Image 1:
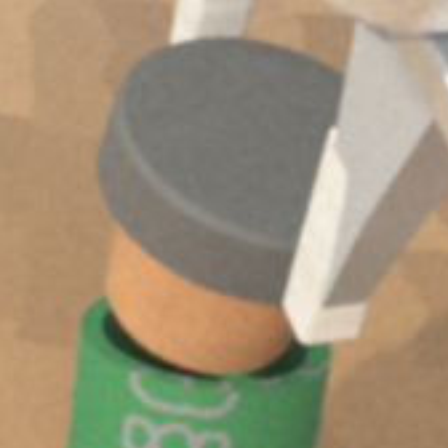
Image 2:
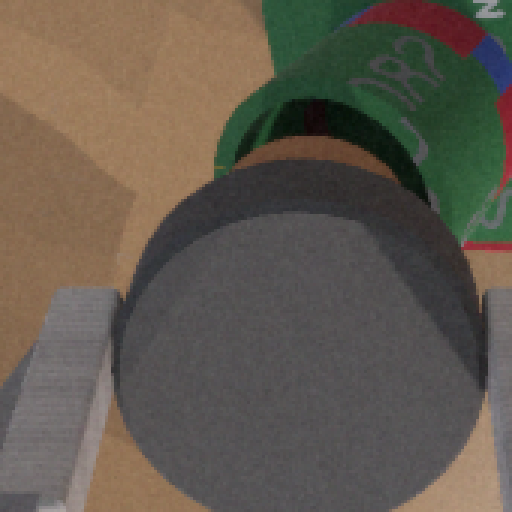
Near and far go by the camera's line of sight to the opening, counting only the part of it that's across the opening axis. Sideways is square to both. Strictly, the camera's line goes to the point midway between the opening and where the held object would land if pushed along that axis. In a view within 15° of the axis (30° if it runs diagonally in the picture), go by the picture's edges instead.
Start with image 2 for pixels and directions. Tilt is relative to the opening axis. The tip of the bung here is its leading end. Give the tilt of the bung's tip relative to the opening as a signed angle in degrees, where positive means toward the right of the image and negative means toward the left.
-18°

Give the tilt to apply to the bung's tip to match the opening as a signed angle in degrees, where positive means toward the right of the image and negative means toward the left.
+18°

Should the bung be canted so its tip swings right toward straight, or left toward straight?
Right

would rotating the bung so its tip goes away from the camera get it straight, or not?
no

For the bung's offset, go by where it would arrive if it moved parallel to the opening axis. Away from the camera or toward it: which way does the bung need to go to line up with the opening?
toward

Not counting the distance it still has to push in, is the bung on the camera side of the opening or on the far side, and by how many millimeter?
On the far side, 1.2 mm.
